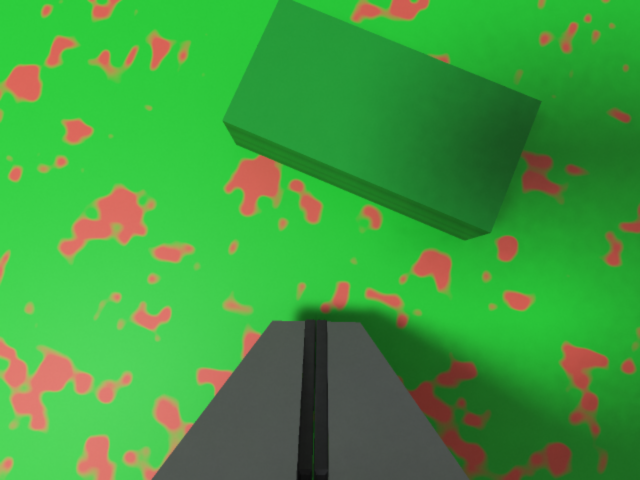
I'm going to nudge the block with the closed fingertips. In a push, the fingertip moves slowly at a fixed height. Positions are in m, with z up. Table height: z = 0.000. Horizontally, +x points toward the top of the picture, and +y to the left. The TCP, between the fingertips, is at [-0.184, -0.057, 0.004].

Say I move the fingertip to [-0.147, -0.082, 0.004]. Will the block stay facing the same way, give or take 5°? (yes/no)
no

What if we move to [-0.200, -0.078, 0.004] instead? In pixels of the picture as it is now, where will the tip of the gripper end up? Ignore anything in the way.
[421, 420]

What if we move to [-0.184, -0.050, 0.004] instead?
[281, 342]
